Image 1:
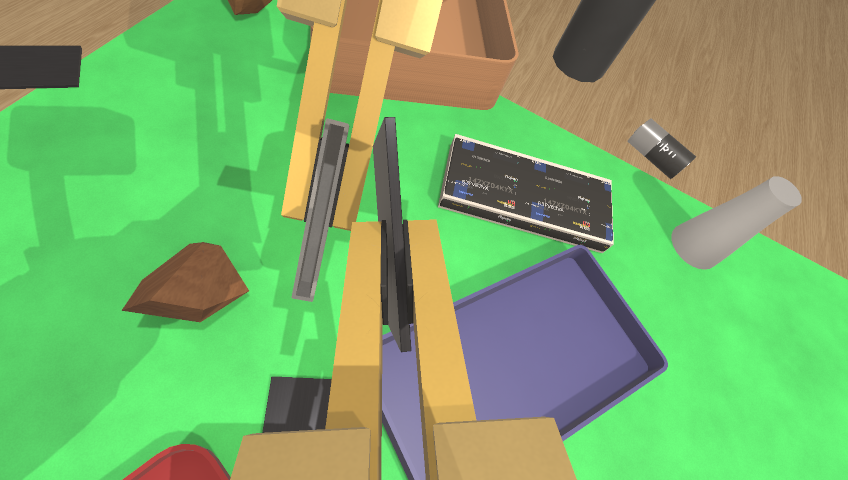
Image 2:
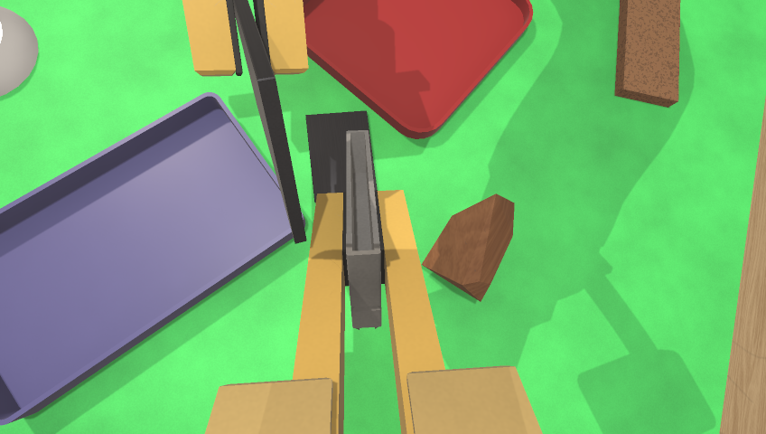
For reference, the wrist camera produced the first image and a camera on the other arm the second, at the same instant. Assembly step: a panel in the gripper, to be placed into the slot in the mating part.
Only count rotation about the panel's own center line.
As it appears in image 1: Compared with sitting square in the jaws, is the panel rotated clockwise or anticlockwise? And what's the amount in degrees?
anticlockwise, 2°
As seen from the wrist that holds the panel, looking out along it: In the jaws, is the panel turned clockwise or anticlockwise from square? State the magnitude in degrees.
anticlockwise, 2°
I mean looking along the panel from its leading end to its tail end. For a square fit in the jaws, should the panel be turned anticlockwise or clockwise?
anticlockwise
